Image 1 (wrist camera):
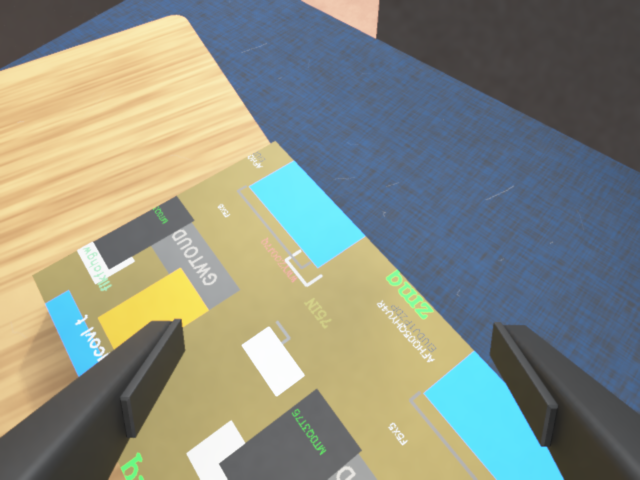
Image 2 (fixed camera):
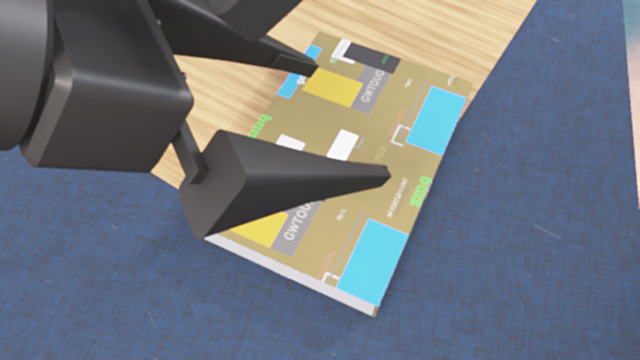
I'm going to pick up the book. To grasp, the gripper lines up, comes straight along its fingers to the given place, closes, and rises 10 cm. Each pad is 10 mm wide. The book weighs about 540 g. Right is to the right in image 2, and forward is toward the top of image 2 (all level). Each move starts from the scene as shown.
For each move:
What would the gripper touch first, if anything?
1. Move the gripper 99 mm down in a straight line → The book
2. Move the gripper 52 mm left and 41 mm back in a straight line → Nothing
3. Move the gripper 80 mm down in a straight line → The book
